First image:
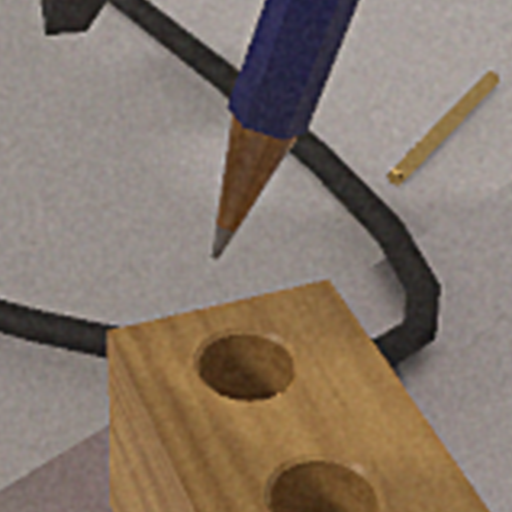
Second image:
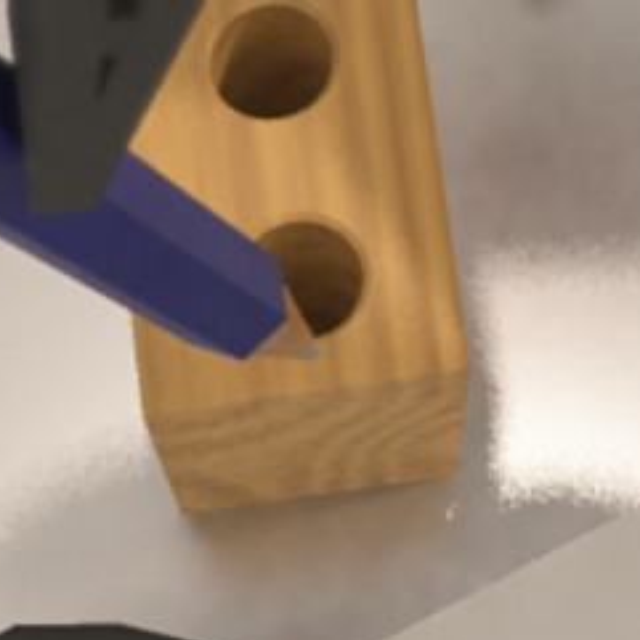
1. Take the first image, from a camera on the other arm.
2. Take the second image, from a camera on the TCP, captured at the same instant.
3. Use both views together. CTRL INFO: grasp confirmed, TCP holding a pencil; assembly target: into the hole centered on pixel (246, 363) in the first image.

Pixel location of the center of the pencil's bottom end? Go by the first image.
[215, 257]

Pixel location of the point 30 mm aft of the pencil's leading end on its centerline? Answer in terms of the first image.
[289, 59]

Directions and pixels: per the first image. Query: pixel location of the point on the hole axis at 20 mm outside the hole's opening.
[257, 252]

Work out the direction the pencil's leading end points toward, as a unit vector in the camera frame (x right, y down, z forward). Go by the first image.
[-0.21, 0.78, 0.59]

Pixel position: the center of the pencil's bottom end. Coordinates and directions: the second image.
[314, 354]

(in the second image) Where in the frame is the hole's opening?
[299, 278]

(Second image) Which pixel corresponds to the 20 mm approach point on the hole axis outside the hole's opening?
[290, 198]

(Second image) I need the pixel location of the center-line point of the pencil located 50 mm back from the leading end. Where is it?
[96, 214]

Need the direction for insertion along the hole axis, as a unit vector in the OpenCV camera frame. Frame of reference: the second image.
[0.15, 0.16, 0.98]

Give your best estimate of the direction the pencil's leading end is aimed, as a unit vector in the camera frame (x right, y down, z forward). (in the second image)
[0.44, 0.05, 0.90]

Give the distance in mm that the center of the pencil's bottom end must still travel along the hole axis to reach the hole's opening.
9.8 mm

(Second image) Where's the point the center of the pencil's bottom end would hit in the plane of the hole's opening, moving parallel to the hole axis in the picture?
[317, 385]

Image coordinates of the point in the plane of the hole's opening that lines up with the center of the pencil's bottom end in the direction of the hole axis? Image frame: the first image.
[211, 308]

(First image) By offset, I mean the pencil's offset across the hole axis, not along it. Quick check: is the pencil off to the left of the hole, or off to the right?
It's off to the left.

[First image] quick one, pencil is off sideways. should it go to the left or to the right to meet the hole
to the right

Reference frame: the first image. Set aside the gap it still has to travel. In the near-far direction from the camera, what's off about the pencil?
It's too far from the camera.

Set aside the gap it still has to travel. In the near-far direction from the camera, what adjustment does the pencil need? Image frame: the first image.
Move it nearer the camera.

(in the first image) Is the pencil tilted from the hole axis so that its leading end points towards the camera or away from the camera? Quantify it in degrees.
Towards, 11 degrees

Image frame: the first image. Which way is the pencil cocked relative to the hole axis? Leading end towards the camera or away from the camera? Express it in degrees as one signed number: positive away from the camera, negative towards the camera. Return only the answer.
-11

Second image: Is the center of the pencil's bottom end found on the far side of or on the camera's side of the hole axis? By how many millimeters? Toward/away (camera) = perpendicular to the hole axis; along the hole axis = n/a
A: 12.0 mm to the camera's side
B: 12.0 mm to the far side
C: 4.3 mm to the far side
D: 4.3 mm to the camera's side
A

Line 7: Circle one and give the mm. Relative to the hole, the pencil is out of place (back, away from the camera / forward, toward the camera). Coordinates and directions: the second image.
Forward, toward the camera, 12.0 mm
